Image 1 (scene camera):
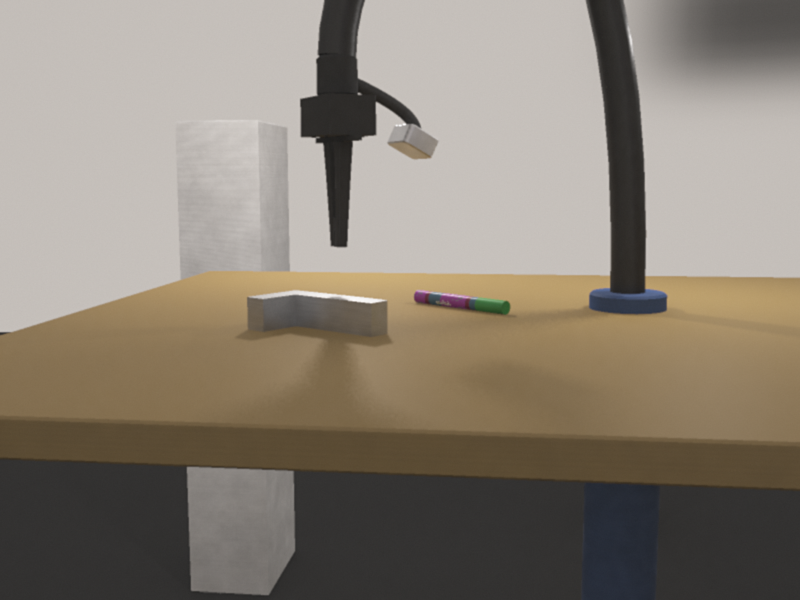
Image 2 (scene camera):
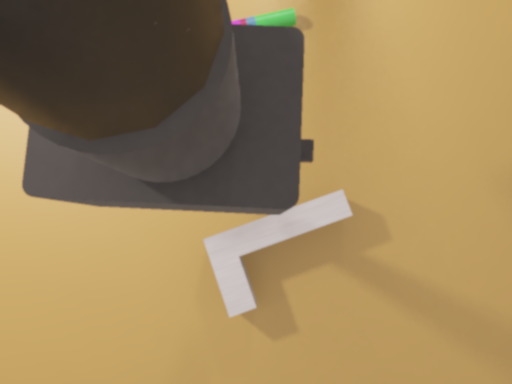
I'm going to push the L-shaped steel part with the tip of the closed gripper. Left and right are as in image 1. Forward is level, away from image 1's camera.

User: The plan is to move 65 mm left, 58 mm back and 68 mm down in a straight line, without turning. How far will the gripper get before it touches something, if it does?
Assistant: About 76 mm
